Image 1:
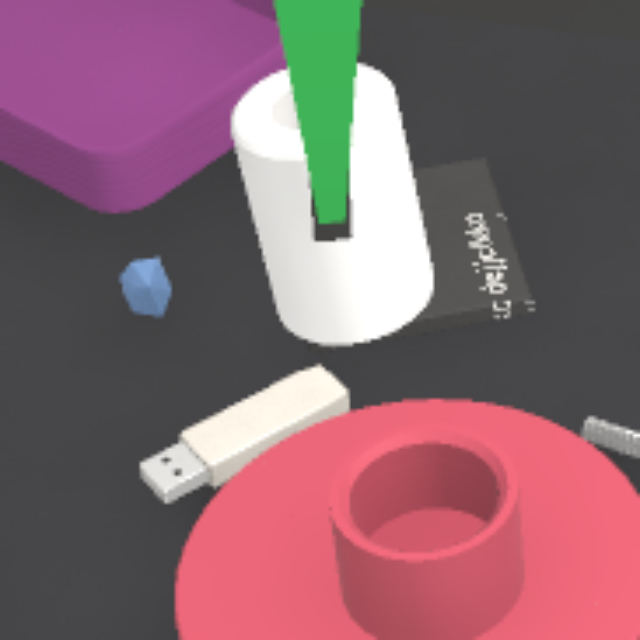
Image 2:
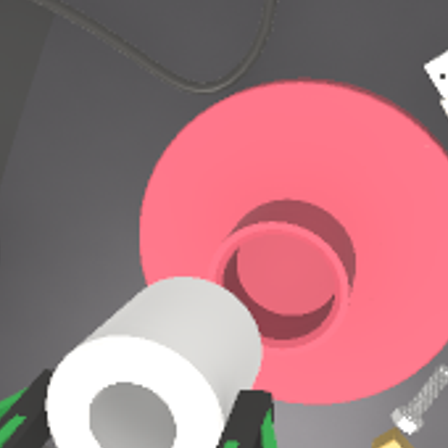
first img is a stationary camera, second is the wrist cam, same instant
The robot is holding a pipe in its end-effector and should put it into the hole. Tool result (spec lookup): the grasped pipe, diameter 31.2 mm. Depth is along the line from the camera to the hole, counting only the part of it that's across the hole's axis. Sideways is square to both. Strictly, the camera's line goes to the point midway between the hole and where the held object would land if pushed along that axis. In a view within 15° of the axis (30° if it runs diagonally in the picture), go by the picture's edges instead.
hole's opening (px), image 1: (423, 489)
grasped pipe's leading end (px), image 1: (355, 292)
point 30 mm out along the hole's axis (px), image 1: (412, 386)
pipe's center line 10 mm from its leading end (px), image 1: (346, 252)
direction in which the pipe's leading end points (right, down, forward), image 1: [0.12, 0.82, 0.55]
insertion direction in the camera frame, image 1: [0.03, 0.82, 0.57]
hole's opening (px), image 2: (277, 290)
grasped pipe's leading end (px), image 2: (189, 346)
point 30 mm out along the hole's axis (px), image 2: (258, 328)
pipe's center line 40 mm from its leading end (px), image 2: (139, 413)
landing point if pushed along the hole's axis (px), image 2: (246, 259)
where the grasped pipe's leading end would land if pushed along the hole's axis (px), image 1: (383, 523)
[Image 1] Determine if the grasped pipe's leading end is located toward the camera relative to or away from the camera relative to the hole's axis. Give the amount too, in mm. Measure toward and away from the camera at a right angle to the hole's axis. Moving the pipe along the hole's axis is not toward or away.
toward, 8 mm
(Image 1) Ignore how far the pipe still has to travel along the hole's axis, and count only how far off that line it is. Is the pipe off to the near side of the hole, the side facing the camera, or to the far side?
near
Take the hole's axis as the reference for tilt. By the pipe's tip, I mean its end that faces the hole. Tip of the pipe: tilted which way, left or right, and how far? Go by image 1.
5° to the right
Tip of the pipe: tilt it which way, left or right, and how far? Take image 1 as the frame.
5° to the left
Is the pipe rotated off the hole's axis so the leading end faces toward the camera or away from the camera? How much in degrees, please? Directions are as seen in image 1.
toward, 2°
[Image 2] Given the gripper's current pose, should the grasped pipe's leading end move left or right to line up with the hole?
right
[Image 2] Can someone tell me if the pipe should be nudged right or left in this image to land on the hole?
It should be nudged right.
